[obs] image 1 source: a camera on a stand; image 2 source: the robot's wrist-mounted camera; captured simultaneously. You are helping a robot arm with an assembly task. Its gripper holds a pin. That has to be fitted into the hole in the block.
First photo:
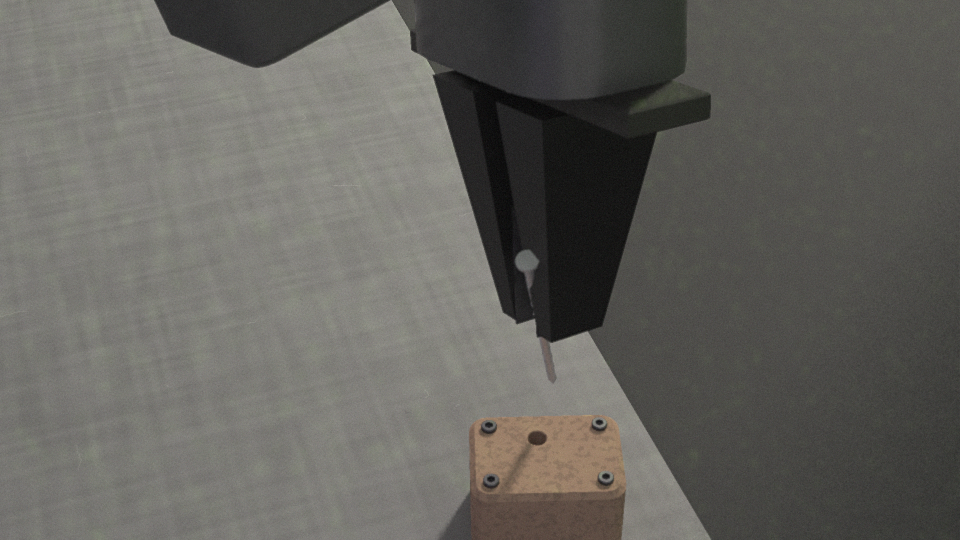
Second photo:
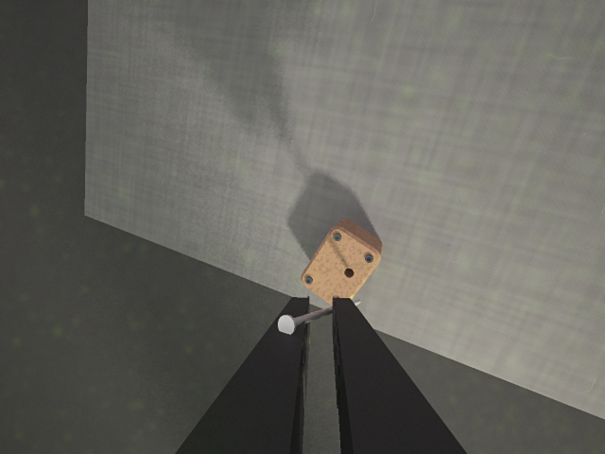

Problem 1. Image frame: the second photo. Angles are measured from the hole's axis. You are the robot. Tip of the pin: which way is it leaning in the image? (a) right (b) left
a
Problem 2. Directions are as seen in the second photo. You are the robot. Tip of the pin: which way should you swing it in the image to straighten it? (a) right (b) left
b
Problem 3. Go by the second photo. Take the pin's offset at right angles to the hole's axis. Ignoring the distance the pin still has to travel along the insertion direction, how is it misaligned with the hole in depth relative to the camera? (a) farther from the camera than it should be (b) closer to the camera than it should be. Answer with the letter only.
a
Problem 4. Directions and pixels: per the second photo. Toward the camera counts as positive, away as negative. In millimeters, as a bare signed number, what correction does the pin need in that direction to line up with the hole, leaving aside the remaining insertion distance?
7.7
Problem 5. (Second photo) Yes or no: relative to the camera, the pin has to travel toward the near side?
Yes
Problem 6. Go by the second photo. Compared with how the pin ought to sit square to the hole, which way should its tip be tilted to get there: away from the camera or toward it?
Toward it
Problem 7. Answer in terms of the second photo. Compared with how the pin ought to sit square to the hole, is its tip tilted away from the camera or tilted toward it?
Away from the camera
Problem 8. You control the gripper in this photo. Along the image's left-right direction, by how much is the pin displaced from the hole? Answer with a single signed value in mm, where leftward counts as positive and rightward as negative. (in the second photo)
-10.2 mm
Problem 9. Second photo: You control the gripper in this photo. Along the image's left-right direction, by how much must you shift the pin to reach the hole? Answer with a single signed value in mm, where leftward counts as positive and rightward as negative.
+10.2 mm
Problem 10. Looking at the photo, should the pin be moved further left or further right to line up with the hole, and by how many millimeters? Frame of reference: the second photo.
Further left, 10.2 mm
